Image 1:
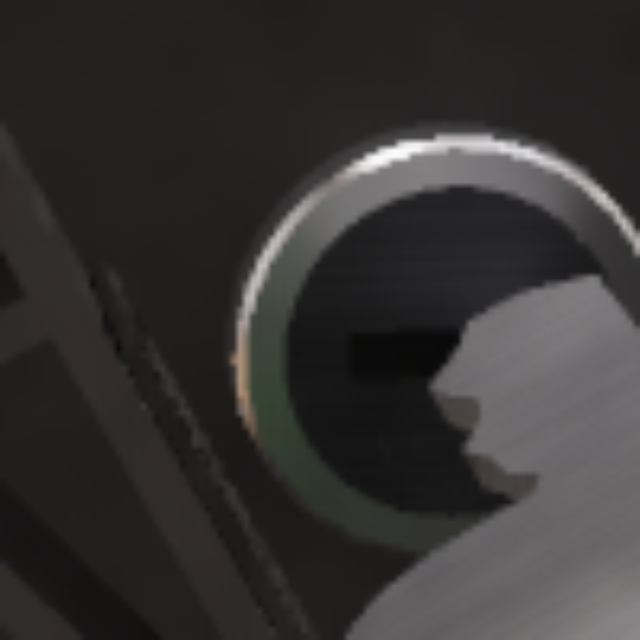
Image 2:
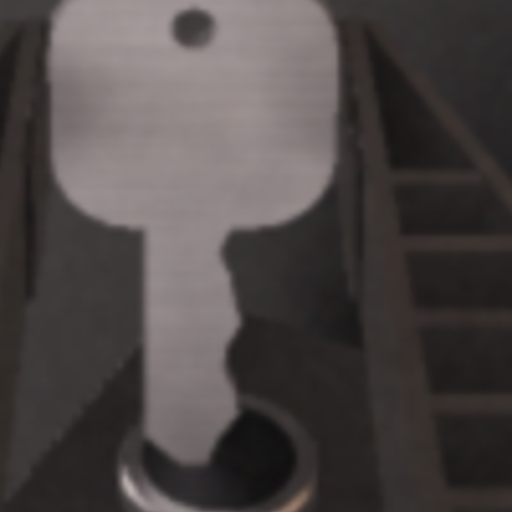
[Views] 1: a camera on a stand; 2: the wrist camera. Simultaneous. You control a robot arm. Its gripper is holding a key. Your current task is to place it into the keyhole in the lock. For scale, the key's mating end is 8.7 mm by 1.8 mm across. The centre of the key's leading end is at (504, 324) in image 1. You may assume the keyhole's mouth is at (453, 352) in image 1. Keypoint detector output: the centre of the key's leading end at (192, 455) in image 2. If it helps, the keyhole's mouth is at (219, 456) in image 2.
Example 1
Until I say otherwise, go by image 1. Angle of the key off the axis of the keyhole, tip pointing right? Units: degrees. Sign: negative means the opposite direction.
1

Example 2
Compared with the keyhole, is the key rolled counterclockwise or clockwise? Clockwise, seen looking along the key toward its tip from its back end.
Counterclockwise

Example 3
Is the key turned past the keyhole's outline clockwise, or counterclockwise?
counterclockwise

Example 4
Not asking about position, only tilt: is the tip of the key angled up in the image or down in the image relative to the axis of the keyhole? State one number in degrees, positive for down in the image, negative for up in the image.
1

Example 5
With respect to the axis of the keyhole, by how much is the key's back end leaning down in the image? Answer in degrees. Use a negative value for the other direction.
-1

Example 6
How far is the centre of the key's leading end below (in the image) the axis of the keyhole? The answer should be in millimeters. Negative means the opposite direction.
-1.2

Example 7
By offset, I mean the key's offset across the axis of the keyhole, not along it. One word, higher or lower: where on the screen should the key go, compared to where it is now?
lower
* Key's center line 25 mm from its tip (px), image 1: (610, 481)
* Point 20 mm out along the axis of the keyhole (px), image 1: (536, 484)
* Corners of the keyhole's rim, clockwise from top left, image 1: (349, 332), (557, 324), (557, 372), (349, 381)
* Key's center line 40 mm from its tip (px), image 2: (193, 81)
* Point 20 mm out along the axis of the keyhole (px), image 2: (219, 273)
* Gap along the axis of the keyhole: 0.2 mm
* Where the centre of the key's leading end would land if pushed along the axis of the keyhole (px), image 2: (192, 456)
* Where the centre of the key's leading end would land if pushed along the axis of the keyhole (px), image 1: (503, 323)
